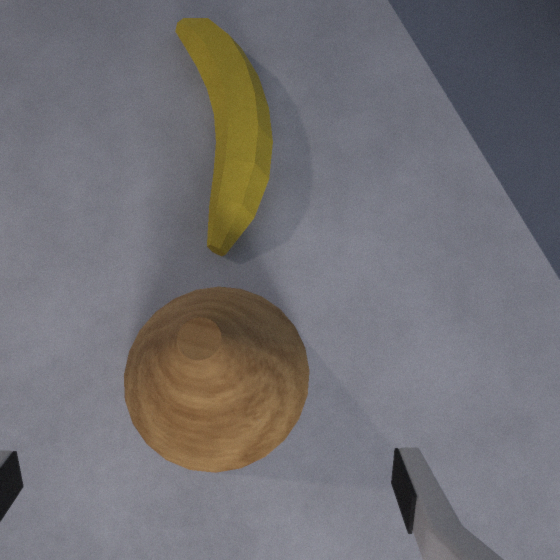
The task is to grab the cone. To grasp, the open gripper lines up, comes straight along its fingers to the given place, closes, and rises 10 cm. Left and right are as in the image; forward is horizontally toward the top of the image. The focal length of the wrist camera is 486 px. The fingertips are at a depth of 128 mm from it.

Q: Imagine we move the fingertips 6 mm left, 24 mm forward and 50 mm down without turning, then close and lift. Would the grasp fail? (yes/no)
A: yes
